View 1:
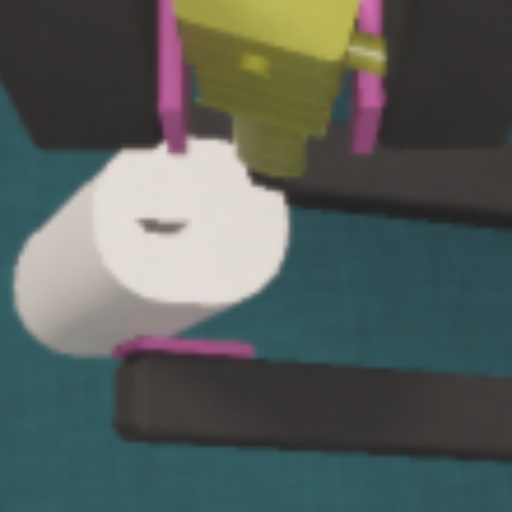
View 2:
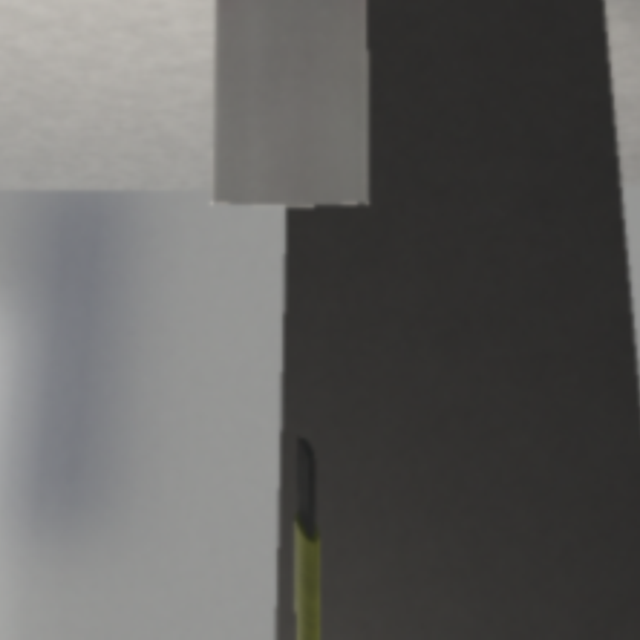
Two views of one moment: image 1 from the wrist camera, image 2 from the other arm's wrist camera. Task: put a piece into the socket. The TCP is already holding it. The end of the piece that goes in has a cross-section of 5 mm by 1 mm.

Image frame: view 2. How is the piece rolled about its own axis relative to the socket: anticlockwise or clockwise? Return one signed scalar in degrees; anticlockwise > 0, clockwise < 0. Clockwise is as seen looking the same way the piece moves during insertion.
-16.5

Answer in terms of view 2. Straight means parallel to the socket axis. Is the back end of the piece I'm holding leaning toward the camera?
No.

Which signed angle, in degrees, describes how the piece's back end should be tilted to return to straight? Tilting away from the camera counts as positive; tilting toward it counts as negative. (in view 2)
-17.6°

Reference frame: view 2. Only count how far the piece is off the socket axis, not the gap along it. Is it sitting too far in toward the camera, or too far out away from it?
Too far in toward the camera

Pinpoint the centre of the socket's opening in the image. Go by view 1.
(162, 227)

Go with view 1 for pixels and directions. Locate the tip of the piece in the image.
(269, 185)

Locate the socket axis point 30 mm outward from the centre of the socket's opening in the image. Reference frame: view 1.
(241, 168)

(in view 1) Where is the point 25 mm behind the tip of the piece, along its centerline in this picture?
(269, 122)

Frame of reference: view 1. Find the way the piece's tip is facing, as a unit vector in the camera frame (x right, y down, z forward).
[-0.03, 0.26, 0.97]

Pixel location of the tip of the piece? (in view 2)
(306, 447)

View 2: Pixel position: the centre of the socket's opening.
(299, 200)

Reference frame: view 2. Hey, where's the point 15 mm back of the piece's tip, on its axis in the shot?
(307, 566)

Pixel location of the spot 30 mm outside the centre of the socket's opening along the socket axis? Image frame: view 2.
(299, 460)

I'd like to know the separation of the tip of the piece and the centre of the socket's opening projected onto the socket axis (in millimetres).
27.7 mm

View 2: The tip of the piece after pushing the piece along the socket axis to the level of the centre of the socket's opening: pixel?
(306, 201)

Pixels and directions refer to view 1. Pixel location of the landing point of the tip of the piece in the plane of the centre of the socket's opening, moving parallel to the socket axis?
(193, 237)
